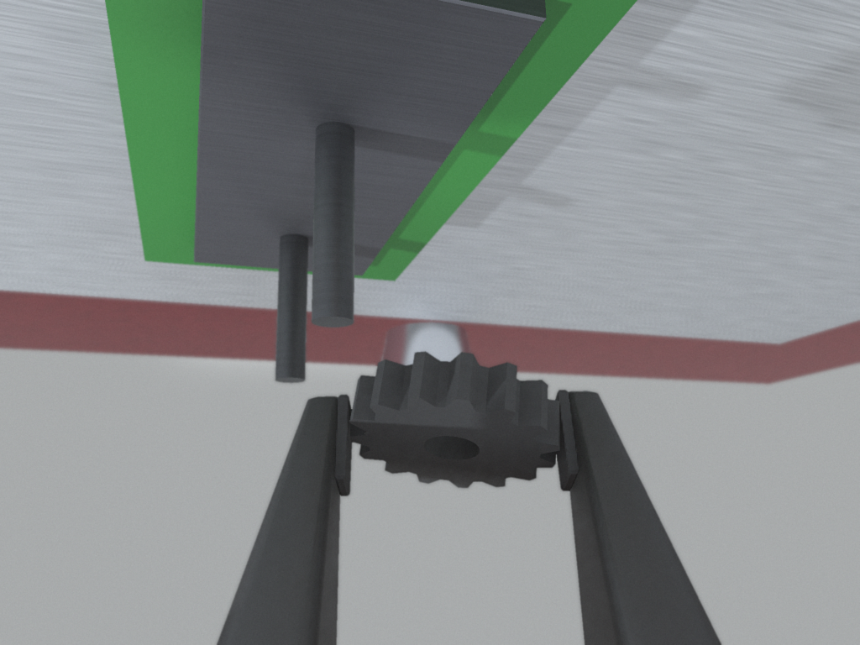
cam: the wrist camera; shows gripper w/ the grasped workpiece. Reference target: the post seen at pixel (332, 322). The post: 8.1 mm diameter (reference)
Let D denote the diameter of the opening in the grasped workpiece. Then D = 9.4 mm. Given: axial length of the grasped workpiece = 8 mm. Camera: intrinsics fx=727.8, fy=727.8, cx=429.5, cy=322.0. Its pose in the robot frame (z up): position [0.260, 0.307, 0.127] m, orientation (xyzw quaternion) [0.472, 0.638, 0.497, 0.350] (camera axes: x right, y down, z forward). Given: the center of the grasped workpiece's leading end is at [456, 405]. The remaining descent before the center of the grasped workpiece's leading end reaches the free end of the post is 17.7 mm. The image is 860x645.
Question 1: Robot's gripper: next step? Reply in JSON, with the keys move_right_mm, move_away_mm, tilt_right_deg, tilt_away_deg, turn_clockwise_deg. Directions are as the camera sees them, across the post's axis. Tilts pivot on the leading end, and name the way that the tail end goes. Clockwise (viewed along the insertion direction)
{"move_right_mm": -22.2, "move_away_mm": 9.6, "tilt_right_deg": 8, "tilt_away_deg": 18, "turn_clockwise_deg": 0}
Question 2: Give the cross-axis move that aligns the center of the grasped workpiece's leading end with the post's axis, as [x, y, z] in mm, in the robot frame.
[15.1, -19.0, 0.0]
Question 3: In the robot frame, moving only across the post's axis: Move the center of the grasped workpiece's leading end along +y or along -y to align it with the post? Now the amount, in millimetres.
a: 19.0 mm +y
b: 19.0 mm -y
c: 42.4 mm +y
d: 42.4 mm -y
b
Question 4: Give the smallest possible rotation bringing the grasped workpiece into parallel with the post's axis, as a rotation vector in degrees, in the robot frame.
[-13, 15, 0]
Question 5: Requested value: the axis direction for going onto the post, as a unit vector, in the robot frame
[0.00, 0.00, -1.00]
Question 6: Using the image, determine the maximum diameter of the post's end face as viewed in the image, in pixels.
43
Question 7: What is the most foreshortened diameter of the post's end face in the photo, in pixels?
11
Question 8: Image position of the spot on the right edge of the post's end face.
[353, 322]
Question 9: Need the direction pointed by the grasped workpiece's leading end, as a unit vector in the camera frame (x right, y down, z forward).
[0.11, -0.83, 0.55]
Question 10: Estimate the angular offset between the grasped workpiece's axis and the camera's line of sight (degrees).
63
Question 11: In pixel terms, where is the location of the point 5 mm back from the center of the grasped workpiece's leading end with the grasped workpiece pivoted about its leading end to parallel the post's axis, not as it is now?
[457, 434]
